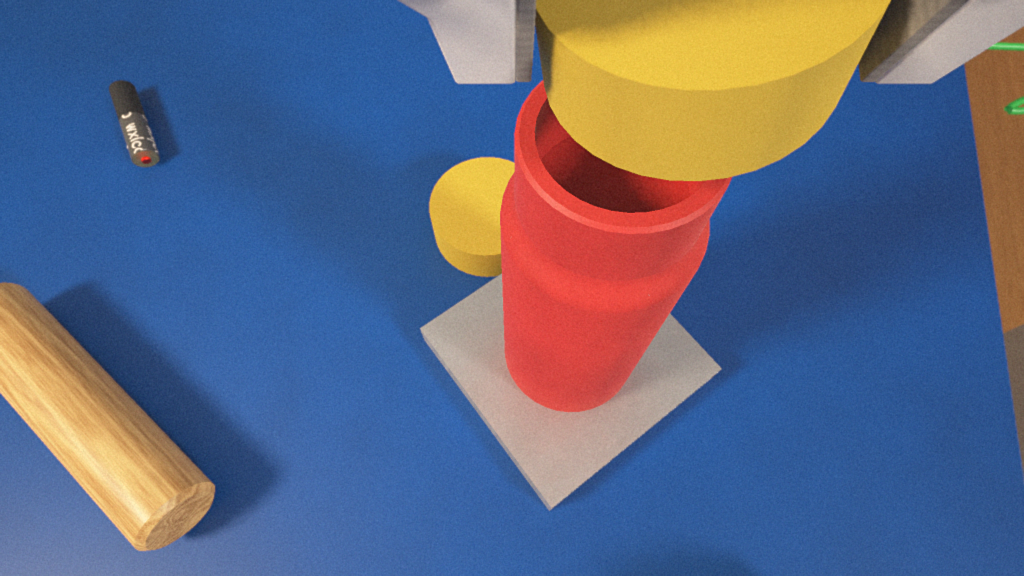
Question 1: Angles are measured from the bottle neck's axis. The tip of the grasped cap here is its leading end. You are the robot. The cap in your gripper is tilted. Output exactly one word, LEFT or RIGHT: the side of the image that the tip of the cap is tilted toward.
RIGHT
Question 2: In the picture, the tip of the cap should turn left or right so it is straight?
left
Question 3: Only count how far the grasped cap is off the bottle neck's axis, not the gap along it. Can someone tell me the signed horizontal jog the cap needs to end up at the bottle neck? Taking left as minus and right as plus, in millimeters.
-6 mm
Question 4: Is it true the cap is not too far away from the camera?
No
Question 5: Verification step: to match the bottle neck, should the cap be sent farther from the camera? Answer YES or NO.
NO
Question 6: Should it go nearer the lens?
Yes
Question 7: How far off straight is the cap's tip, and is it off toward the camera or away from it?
4°, away from the camera
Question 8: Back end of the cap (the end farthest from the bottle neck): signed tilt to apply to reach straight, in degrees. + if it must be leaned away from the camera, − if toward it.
4°
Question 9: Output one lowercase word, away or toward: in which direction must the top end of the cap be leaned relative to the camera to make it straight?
away
